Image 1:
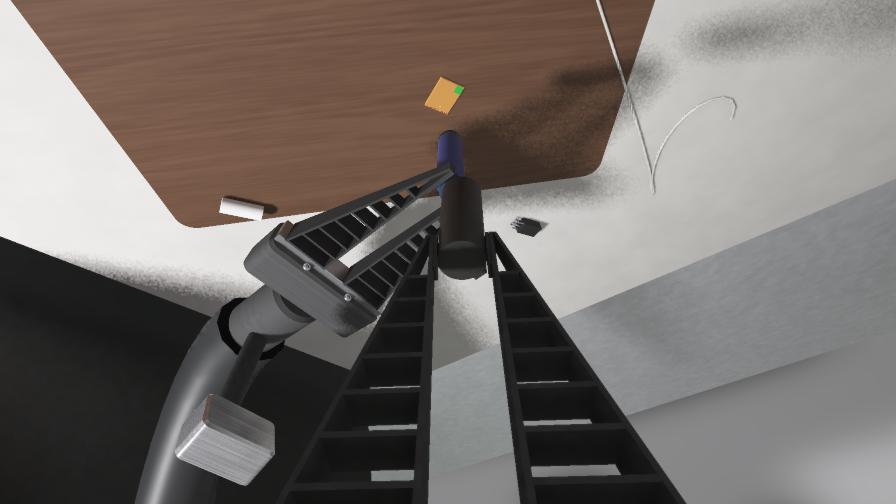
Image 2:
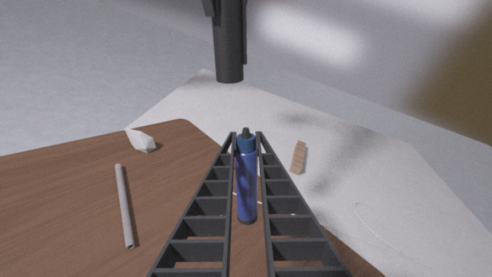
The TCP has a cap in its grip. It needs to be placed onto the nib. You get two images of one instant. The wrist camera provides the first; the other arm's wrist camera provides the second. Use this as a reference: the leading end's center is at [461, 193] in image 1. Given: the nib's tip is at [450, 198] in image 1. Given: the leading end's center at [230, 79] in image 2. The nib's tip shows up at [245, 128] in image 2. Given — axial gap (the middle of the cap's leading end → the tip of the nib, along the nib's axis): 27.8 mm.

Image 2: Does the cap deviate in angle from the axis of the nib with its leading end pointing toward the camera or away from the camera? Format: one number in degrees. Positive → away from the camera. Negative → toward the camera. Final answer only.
1

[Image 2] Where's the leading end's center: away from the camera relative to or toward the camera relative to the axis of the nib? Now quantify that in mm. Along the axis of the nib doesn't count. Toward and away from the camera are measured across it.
Away, 15 mm

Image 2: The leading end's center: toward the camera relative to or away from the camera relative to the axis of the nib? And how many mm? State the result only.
Away, 15 mm
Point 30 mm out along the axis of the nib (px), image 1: [450, 228]
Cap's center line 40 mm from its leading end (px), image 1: [461, 245]
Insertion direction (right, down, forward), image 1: [0.01, -0.58, 0.81]
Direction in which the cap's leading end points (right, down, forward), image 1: [0.03, -0.59, 0.81]
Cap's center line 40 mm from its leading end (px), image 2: [226, 10]
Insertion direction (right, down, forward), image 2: [0.02, 0.89, 0.46]
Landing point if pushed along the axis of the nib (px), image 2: [231, 119]
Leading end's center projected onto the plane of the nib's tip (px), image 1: [460, 167]

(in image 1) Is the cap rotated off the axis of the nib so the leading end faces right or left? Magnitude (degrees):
Right, 1°

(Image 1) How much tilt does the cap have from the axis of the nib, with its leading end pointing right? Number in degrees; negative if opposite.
1
